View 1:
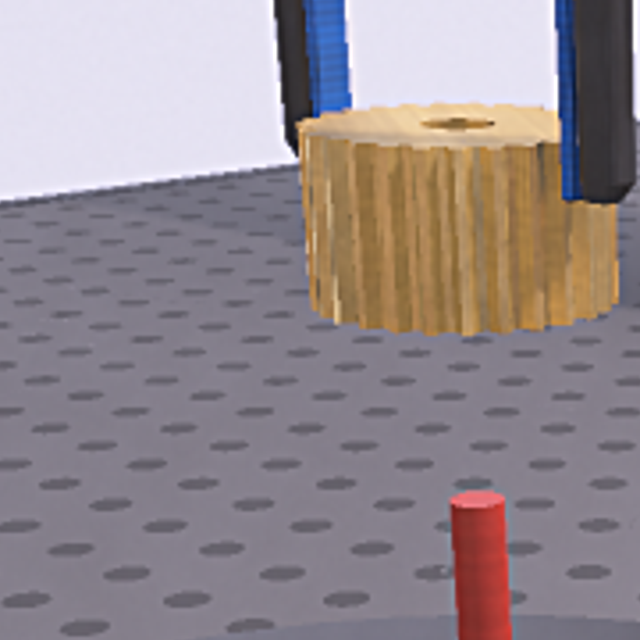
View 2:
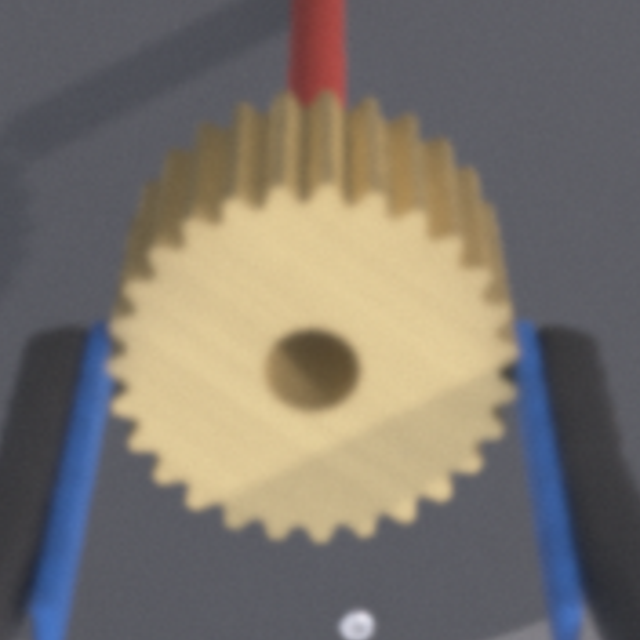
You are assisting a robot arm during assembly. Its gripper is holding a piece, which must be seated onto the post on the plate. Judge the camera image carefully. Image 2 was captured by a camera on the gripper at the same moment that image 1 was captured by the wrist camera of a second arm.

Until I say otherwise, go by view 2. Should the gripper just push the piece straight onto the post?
Yes. It's lined up and straight, so guide it straight on.
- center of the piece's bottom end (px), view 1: (466, 300)
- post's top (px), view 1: (477, 499)
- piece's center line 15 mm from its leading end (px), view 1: (458, 145)
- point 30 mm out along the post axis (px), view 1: (460, 202)
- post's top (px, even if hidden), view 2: (314, 155)
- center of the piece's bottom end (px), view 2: (313, 261)
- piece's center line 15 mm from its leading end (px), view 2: (312, 356)
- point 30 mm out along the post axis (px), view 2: (311, 320)
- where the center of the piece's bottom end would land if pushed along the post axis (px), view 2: (315, 154)
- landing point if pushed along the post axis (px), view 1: (477, 499)
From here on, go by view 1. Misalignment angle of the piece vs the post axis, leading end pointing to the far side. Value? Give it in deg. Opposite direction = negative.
0
